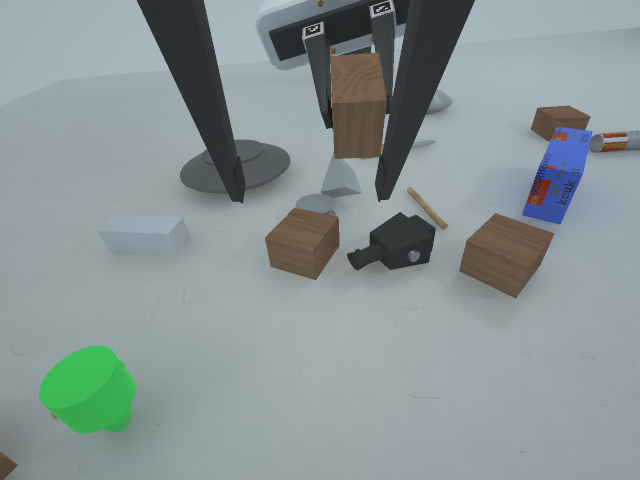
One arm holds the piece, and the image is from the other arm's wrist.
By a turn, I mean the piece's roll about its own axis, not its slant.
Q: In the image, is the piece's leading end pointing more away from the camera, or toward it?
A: toward
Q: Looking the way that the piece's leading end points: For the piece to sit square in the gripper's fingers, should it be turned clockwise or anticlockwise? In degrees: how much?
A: 13 deg clockwise
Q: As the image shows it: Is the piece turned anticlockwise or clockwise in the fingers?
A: clockwise
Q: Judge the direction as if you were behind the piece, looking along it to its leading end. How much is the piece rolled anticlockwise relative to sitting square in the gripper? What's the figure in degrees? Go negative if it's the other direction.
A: 13
